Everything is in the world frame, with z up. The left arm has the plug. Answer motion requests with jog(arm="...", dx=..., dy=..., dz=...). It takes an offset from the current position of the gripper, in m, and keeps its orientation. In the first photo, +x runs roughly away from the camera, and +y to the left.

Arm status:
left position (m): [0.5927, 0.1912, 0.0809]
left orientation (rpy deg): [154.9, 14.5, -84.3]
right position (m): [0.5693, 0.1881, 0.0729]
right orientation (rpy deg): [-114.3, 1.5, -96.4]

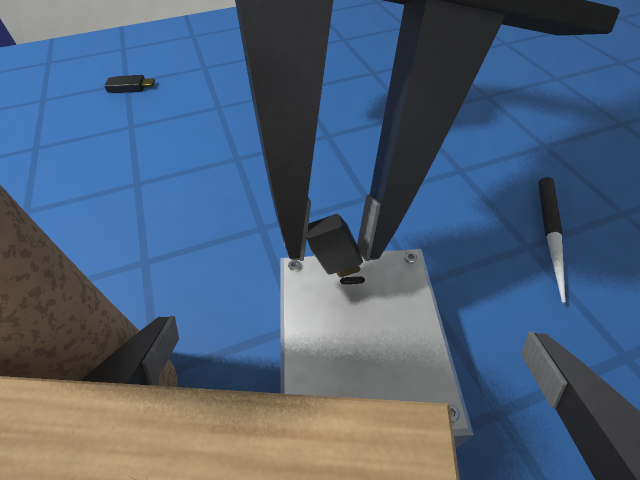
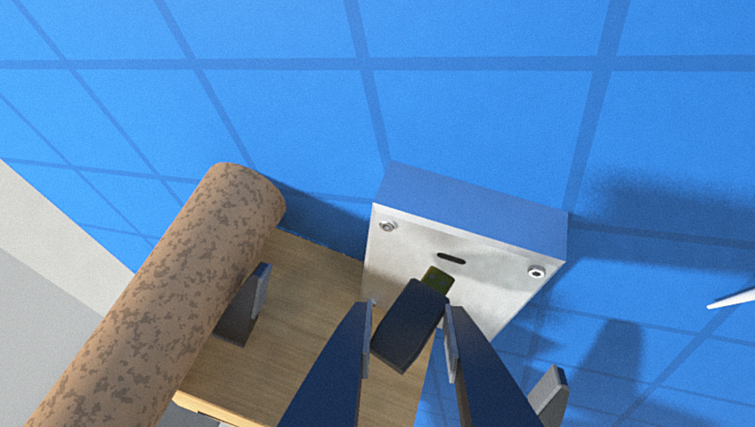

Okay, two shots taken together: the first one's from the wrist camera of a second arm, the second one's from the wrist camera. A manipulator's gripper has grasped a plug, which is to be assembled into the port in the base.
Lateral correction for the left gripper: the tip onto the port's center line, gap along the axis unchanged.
jog(arm="left", dx=0.0000, dy=-0.0014, dz=0.0000)
